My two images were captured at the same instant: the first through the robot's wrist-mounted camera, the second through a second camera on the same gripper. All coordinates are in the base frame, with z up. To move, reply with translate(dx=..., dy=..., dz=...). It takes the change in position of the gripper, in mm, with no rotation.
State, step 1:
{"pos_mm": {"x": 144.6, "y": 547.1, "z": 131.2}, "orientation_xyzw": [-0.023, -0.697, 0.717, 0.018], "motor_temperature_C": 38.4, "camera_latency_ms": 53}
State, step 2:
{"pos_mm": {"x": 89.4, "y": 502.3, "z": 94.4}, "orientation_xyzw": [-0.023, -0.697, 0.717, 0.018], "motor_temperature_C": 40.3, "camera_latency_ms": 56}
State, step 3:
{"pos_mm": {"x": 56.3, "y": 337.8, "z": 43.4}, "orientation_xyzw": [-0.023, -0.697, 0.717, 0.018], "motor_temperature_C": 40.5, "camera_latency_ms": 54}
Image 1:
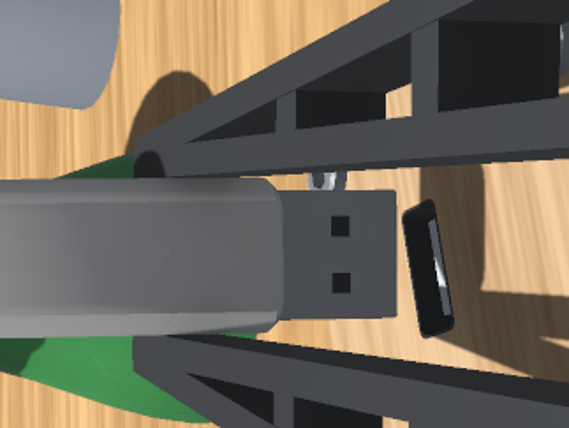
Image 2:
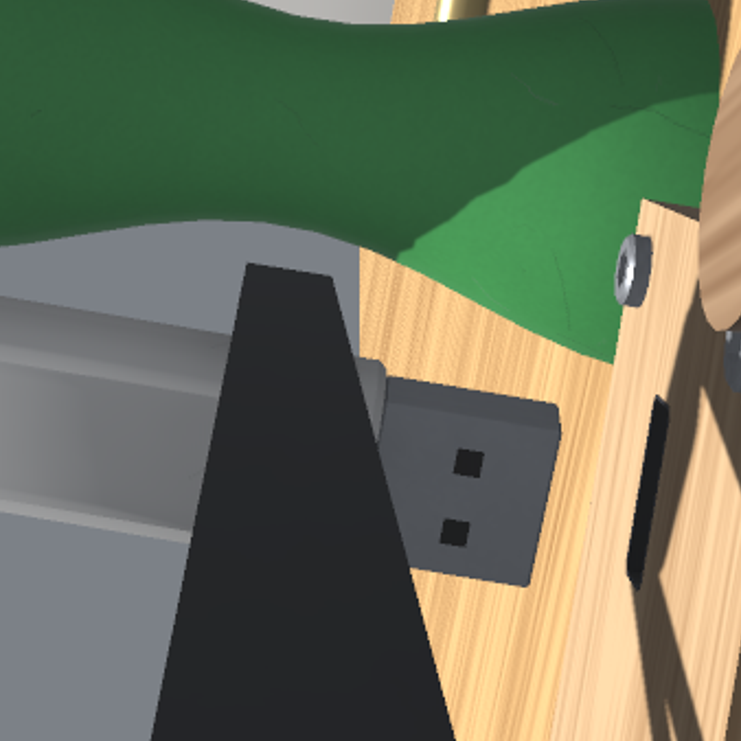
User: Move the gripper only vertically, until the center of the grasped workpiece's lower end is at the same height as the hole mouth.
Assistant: translate(dx=0.0, dy=0.0, dz=-8.5)
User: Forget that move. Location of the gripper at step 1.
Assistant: {"x": 144.6, "y": 547.1, "z": 131.2}
